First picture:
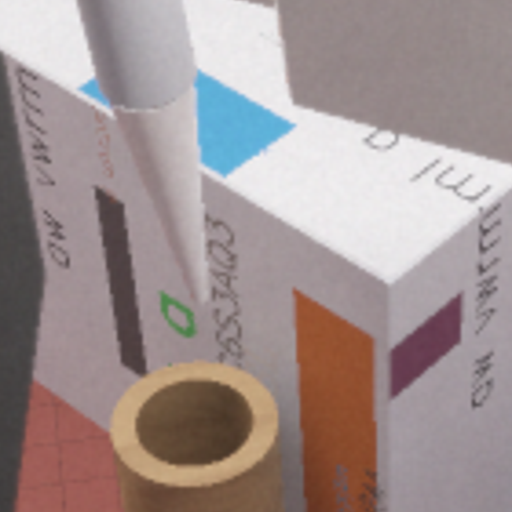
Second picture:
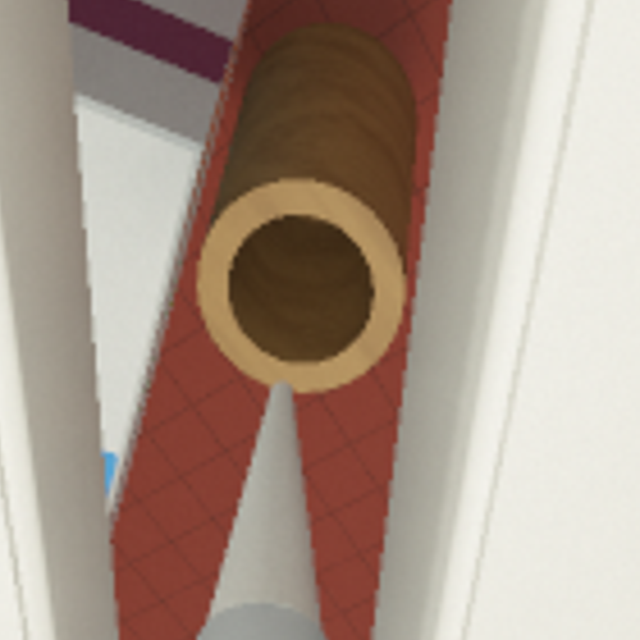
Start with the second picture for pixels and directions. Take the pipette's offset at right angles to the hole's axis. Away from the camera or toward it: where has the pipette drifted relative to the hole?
Toward it

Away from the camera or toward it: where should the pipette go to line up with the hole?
Away from it

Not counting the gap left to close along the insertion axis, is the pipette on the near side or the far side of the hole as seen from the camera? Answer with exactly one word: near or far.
near

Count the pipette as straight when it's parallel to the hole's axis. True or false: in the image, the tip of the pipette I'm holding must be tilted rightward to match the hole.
True

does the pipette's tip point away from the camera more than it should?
no

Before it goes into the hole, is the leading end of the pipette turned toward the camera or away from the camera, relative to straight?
toward
